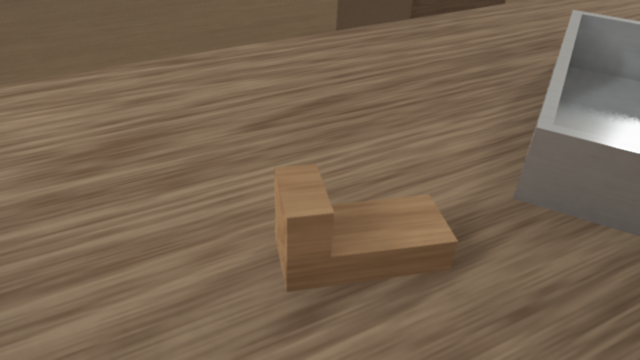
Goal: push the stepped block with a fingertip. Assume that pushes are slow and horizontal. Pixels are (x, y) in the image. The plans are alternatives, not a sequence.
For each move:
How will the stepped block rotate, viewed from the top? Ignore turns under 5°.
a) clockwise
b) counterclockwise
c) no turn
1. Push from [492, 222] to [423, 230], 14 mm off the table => c
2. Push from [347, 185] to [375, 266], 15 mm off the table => a
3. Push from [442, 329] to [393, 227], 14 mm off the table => b
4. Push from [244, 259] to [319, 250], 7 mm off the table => c
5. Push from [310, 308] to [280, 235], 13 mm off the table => a
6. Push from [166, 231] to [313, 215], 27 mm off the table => c
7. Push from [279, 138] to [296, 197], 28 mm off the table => b
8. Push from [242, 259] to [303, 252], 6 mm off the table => c
